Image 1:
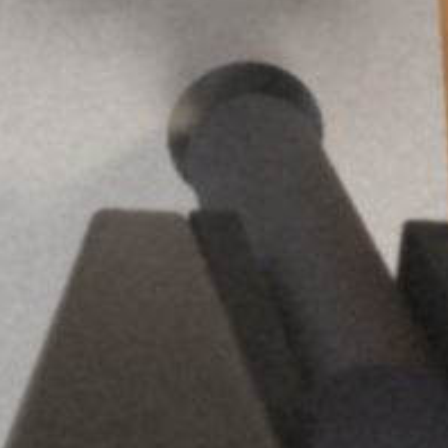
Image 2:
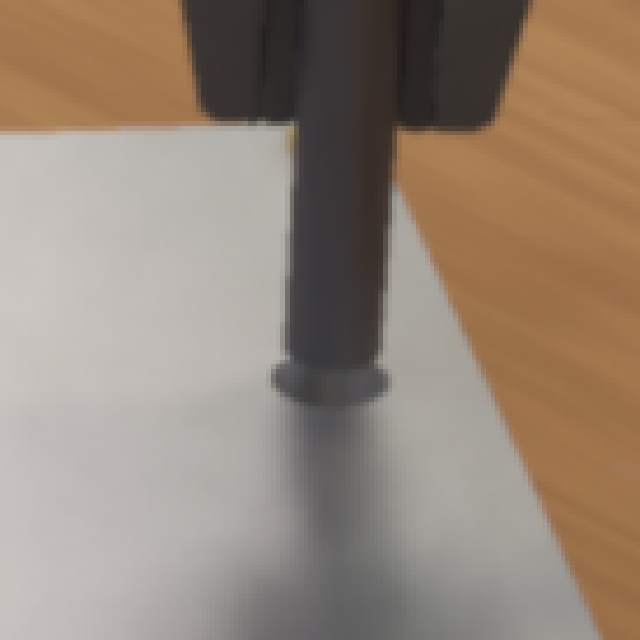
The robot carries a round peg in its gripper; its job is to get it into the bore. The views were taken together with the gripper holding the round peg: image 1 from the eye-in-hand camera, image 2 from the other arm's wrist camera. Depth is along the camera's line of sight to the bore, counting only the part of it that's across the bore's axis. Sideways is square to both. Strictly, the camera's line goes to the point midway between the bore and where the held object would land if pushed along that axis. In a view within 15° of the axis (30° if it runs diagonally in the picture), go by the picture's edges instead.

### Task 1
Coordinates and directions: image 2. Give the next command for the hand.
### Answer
It's lined up and straight, so guide it straight in.
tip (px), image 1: (252, 155)
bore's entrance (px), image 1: (245, 135)
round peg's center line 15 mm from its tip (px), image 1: (302, 275)
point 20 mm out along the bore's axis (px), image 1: (313, 294)
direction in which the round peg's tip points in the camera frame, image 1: [0.03, -0.29, 0.96]
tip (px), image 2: (332, 348)
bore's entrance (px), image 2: (330, 379)
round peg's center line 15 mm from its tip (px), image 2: (344, 154)
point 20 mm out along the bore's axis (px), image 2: (346, 121)
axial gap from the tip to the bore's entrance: 3 mm
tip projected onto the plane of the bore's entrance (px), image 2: (330, 380)
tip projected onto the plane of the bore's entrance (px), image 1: (244, 138)
